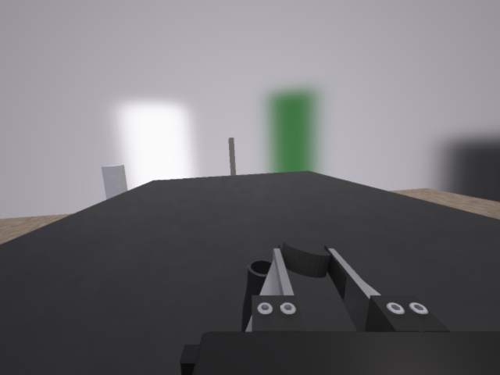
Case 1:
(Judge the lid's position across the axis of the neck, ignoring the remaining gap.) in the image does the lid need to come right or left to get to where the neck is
left
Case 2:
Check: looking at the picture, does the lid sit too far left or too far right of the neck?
Too far right
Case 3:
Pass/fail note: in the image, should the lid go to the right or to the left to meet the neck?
To the left
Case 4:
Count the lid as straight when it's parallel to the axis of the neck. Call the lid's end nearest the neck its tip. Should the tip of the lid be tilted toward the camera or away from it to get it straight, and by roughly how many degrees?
Away from the camera, 12°
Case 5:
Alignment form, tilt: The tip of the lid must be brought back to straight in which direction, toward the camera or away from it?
The tip must be brought back 12° away from the camera.
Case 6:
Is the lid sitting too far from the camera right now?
No
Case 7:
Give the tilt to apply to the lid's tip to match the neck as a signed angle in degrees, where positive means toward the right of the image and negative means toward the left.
+7°
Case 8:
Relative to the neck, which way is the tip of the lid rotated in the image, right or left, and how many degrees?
Left, 7 degrees
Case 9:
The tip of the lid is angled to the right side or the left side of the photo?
It is angled to the left side.
